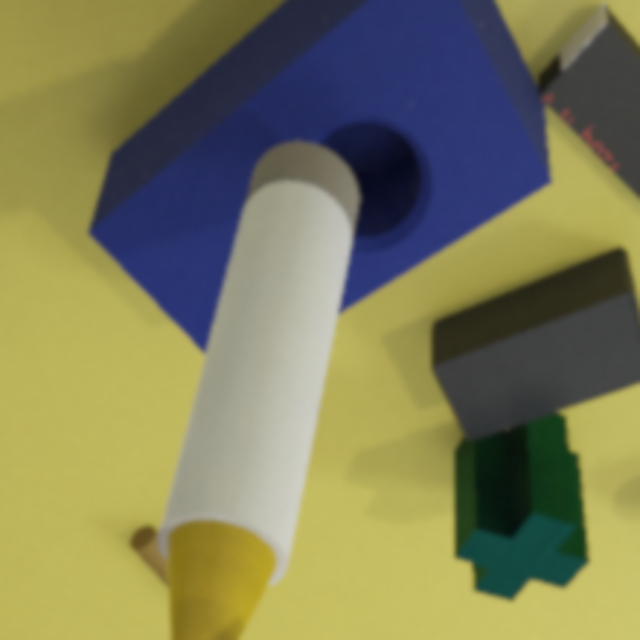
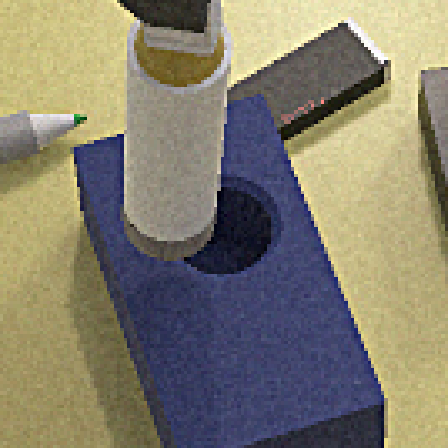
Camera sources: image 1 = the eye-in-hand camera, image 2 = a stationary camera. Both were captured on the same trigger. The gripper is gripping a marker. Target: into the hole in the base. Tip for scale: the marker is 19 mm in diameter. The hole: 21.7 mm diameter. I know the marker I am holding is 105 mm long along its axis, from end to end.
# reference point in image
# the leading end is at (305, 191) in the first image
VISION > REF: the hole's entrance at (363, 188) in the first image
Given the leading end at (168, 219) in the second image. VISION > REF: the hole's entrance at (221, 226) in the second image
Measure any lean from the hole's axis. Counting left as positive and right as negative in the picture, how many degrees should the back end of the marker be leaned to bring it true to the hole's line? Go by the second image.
4°
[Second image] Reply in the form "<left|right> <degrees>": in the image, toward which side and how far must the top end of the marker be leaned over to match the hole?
left 4
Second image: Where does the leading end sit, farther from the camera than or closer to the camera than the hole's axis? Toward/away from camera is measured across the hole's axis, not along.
Closer
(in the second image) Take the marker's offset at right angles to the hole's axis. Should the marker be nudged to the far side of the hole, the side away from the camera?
Yes
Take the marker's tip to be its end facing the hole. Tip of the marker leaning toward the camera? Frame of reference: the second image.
No
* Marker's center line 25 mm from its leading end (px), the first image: (281, 295)
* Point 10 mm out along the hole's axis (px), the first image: (361, 220)
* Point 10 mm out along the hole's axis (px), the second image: (219, 201)
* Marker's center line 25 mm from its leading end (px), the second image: (172, 167)
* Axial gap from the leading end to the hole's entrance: 14 mm
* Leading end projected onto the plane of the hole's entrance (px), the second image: (172, 255)
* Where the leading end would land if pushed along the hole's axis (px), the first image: (311, 145)
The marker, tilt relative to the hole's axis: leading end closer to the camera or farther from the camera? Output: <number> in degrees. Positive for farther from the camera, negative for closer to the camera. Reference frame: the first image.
-7
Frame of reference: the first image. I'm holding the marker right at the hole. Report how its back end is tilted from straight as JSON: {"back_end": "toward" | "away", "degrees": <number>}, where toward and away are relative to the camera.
{"back_end": "away", "degrees": 7}
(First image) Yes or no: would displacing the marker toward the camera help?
No
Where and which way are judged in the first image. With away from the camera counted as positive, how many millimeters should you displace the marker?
7 mm
